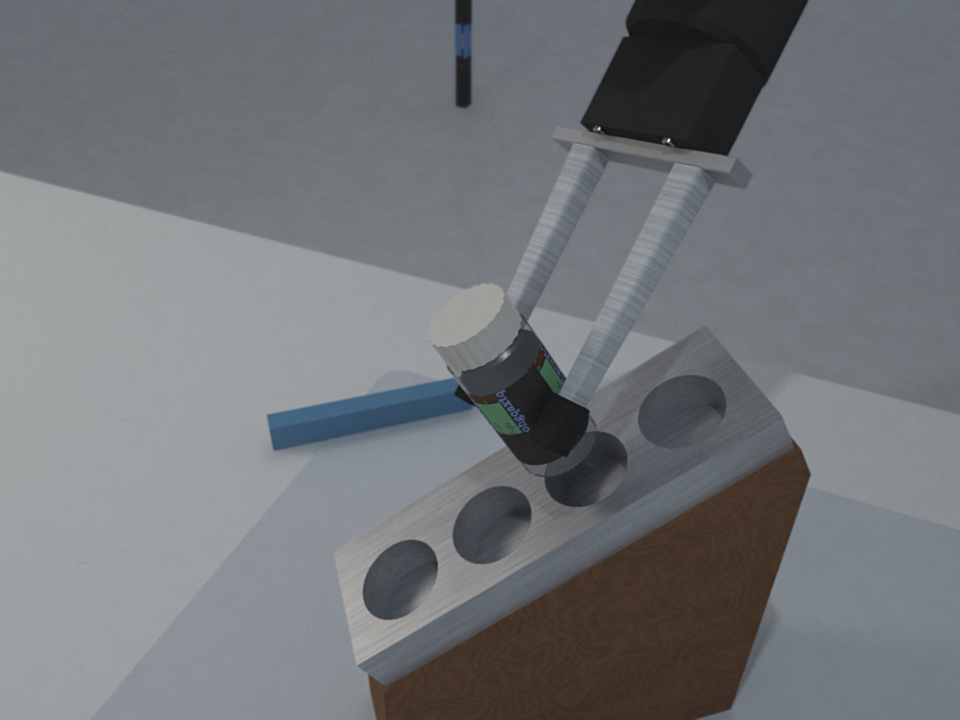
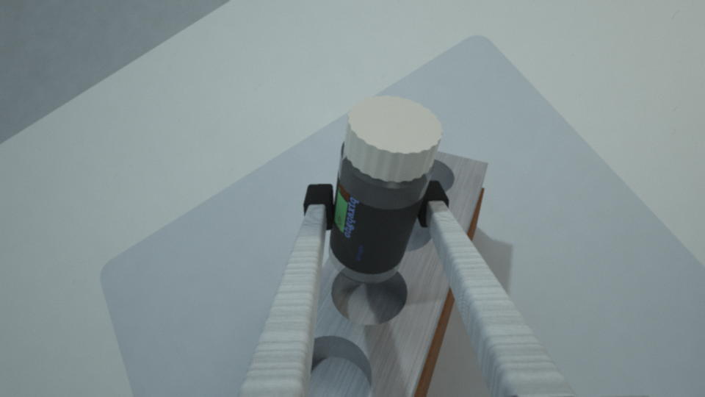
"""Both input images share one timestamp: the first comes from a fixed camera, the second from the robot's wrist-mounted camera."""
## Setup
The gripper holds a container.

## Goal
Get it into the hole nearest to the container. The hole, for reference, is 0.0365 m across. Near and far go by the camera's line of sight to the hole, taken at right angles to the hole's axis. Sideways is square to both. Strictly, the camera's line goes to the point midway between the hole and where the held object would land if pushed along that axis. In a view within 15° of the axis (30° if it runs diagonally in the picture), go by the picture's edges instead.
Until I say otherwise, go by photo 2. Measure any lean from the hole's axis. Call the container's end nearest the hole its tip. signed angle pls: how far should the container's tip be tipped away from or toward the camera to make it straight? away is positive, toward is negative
-2°
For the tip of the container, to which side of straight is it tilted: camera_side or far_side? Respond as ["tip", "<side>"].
["tip", "far_side"]
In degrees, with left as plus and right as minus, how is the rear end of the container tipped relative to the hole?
-8°
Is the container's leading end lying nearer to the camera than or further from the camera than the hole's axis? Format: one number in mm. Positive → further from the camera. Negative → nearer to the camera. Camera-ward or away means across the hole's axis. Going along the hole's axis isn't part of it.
3.8
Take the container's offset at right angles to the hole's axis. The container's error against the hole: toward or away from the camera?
Away
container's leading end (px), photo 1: [560, 446]
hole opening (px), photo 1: [585, 468]
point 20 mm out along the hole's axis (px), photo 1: [566, 440]
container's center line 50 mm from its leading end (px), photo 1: [497, 358]
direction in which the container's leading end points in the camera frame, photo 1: [0.51, 0.68, 0.53]
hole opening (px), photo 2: [369, 290]
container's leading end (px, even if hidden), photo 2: [364, 254]
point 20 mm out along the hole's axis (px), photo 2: [369, 265]
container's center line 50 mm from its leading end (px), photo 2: [383, 172]
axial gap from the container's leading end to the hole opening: 22.7 mm
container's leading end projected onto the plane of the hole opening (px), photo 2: [364, 283]
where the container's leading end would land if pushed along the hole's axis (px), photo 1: [582, 477]
